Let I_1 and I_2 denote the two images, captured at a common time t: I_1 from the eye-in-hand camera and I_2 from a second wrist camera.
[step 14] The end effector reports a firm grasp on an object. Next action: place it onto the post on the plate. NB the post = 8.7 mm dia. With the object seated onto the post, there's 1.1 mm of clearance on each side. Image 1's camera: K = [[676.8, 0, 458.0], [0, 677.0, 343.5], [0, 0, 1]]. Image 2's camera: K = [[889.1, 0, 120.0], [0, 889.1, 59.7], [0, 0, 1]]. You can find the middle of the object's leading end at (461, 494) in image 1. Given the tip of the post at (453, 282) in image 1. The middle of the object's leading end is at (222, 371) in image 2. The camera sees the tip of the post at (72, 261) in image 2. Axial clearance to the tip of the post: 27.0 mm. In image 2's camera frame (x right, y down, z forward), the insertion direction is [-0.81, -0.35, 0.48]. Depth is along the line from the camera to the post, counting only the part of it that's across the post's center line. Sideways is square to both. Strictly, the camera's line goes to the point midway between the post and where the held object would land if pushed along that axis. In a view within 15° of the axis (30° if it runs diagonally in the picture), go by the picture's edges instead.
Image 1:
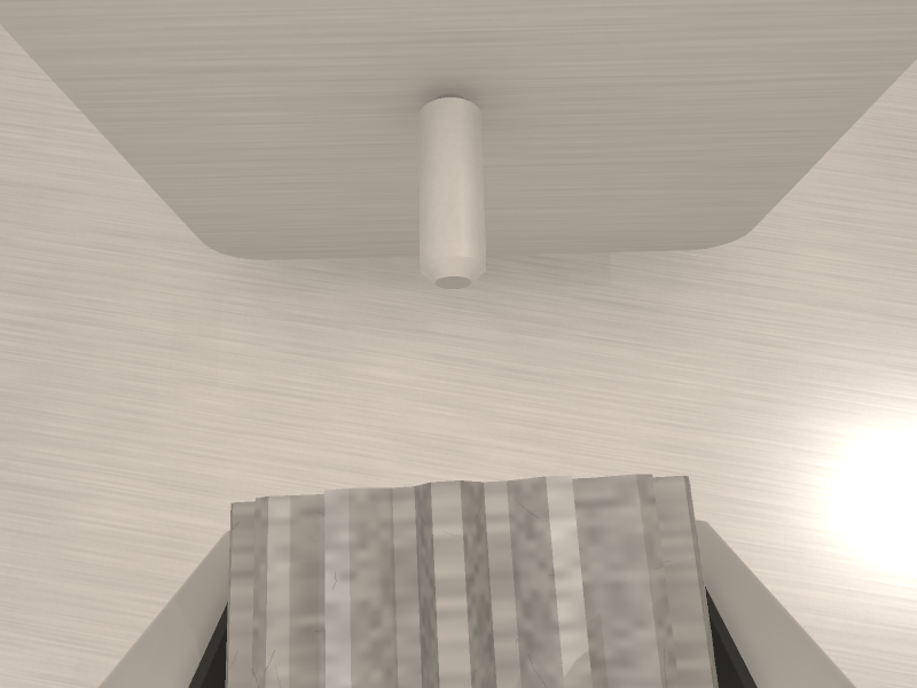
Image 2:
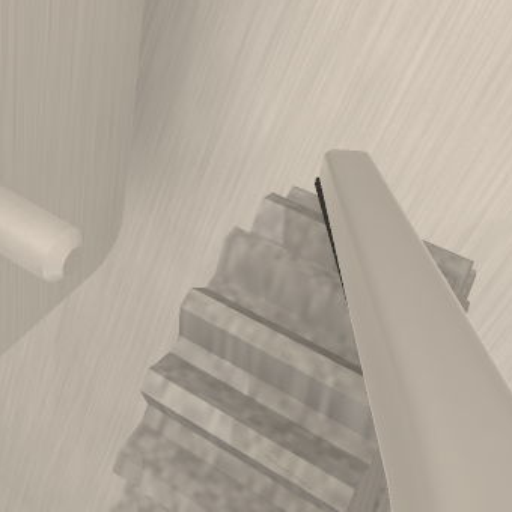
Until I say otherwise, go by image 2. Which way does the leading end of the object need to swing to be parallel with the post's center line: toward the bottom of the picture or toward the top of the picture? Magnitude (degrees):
Up, 1.5°

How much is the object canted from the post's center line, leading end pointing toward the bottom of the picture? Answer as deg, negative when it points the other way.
1.5

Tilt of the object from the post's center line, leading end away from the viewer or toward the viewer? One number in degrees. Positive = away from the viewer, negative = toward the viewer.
1.4

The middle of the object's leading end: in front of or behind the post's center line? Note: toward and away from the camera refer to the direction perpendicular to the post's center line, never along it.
In front

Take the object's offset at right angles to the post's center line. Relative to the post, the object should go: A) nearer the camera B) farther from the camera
B
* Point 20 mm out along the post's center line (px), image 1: (456, 437)
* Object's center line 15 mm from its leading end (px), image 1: (469, 636)
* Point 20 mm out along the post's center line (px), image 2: (190, 329)
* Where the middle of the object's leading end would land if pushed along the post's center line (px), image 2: (56, 272)
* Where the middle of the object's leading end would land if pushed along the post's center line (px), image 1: (457, 272)

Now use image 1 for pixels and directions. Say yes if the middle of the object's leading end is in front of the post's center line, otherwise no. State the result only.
Yes

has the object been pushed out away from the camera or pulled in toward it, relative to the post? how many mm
pulled in toward the camera, 3.8 mm
